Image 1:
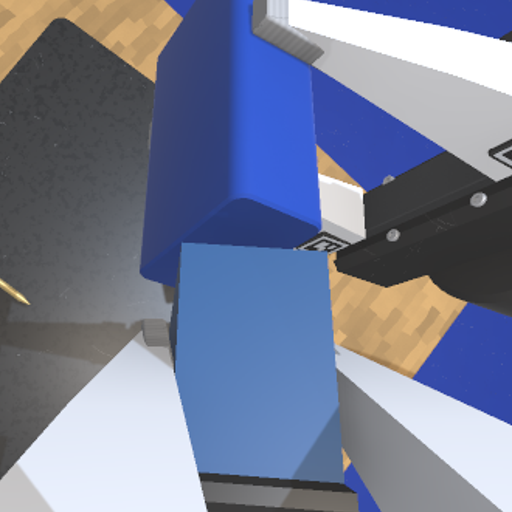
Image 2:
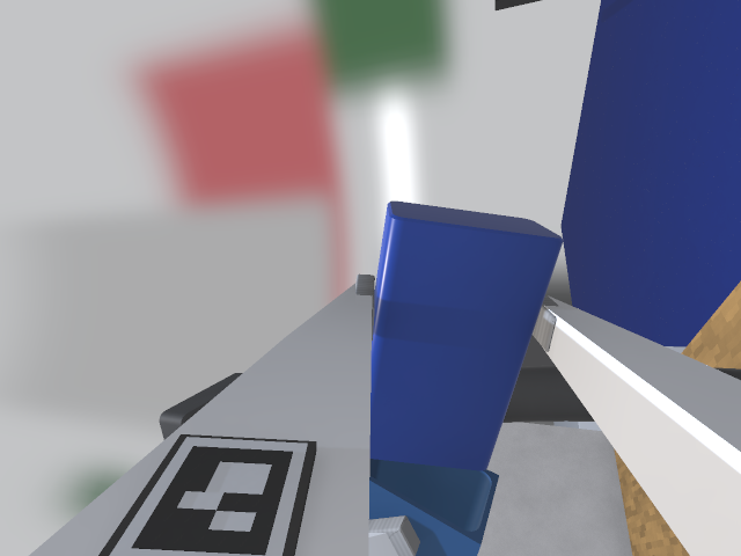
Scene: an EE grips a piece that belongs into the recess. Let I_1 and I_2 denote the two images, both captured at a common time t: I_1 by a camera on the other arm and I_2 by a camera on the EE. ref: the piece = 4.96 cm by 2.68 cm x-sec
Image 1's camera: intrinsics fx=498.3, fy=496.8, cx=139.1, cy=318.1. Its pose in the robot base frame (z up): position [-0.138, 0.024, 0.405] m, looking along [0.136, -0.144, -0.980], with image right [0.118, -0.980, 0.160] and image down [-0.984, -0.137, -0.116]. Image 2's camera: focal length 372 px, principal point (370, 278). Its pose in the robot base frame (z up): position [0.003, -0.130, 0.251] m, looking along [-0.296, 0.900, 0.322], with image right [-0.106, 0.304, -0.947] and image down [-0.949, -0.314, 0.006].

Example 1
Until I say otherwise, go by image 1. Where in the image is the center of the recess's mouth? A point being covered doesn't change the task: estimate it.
(232, 298)
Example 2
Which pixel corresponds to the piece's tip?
(220, 255)
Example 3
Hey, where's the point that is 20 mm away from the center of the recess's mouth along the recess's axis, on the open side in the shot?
(233, 234)
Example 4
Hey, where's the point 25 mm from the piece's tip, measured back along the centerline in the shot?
(222, 179)
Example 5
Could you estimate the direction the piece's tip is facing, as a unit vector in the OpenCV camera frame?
[-0.07, 0.92, -0.37]
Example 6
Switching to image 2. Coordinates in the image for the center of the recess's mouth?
(420, 469)
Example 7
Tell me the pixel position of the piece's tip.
(418, 437)
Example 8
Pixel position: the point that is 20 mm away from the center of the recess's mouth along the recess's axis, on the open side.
(430, 429)
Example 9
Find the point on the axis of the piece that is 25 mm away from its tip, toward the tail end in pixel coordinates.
(430, 384)
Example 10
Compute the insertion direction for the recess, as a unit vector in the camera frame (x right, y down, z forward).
[-0.13, 0.92, 0.37]
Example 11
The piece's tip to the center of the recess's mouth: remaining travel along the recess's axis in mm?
10.1 mm
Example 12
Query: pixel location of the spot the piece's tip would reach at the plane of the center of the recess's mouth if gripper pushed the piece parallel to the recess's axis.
(413, 456)
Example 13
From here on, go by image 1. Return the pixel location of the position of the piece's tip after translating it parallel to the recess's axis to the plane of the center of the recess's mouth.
(220, 290)
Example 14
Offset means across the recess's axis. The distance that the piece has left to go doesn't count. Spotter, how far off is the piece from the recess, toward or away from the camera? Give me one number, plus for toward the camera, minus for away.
+5.1 mm
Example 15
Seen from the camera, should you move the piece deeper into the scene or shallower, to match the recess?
Deeper
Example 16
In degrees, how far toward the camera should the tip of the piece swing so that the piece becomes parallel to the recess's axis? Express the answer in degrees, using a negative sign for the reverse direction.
0
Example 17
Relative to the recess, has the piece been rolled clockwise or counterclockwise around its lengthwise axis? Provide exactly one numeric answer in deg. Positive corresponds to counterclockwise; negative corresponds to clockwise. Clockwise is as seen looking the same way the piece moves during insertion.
28
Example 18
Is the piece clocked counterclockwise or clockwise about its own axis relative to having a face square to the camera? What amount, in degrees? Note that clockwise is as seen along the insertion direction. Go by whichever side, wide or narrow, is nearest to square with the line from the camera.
counterclockwise, 36°
